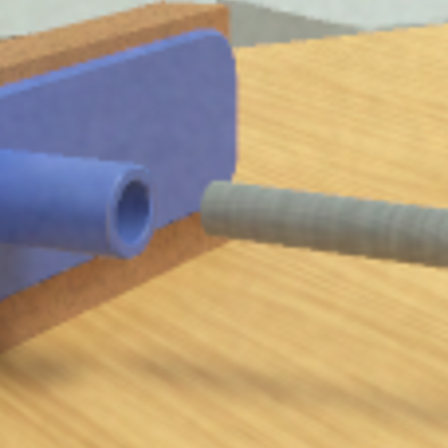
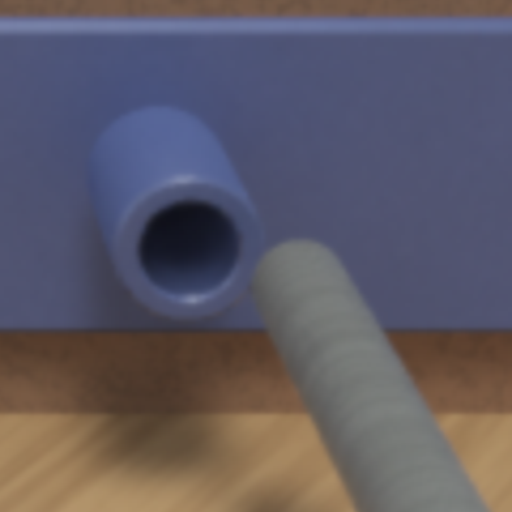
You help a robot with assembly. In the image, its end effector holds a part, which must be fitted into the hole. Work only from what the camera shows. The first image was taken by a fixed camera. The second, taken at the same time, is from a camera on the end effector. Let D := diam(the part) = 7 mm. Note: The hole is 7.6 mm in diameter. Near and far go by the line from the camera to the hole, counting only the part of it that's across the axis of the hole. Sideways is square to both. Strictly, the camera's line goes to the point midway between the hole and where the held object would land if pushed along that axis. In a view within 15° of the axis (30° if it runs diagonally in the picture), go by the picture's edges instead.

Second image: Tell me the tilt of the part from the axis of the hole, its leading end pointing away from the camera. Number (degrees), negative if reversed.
-0.8

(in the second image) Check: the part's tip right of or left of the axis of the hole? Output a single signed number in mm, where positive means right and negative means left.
6

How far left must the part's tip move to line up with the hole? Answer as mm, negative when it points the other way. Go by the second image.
6

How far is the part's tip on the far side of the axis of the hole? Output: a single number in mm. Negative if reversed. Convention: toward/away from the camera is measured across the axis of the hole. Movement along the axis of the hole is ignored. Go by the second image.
3

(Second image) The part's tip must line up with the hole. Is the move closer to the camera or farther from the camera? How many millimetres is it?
closer, 3 mm
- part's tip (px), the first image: x=214, y=208
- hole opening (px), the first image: x=134, y=212
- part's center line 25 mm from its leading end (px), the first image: x=400, y=233
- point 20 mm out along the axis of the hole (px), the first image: x=280, y=230
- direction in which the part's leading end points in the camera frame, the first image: [-0.89, -0.08, 0.44]
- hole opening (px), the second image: x=189, y=250
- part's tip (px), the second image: x=298, y=285
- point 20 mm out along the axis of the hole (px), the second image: x=228, y=340
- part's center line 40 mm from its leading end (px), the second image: x=420, y=510
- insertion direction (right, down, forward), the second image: [0.00, -0.25, 0.97]
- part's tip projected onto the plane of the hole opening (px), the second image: x=282, y=255
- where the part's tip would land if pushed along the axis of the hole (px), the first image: x=165, y=202

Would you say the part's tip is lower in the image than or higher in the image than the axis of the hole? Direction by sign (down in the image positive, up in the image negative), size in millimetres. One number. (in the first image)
-2

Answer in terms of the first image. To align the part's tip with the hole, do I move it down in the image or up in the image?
down
